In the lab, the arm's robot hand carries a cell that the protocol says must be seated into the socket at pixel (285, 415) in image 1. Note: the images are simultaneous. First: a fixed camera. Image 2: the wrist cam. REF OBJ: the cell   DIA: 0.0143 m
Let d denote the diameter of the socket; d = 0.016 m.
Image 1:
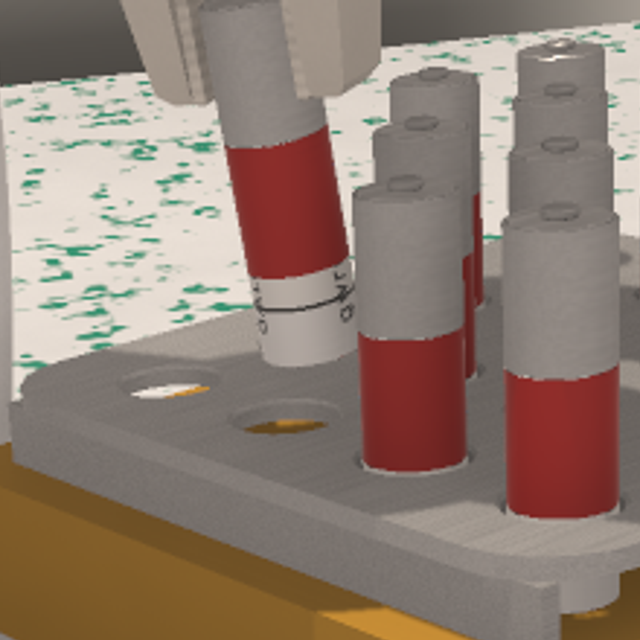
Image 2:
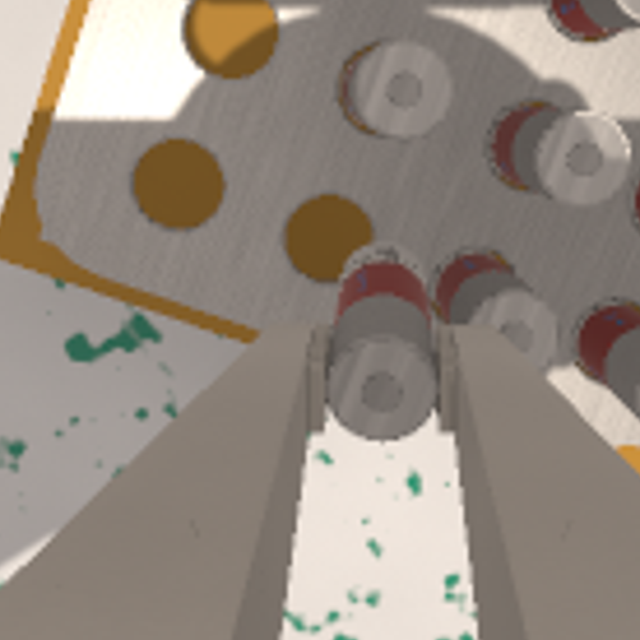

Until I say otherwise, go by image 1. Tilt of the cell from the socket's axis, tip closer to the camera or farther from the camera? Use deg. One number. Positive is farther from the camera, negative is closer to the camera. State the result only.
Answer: 3

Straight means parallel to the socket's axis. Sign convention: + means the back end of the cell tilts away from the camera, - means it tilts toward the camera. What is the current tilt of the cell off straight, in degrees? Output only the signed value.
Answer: -3

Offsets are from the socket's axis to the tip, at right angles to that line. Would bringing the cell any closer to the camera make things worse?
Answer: Yes

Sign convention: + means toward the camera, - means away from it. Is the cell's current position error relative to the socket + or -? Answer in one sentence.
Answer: The error is +.

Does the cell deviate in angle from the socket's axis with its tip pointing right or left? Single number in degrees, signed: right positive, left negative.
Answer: 7

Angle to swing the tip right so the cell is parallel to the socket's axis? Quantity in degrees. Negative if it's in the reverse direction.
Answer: -7

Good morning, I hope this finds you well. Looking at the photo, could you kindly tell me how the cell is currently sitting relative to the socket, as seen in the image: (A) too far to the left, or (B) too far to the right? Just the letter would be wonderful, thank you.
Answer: B
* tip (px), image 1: [314, 350]
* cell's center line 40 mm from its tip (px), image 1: [264, 69]
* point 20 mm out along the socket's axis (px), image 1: [277, 282]
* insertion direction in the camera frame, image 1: [0.09, 0.91, 0.40]
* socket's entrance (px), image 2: [329, 240]
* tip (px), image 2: [383, 282]
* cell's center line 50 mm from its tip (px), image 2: [382, 390]
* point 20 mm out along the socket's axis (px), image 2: [332, 256]
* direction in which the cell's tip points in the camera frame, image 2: [-0.01, -0.27, 0.96]
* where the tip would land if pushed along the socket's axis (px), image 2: [378, 270]
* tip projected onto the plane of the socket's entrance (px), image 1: [318, 433]

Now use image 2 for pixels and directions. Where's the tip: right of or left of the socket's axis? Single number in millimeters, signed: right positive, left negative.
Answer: 8.7
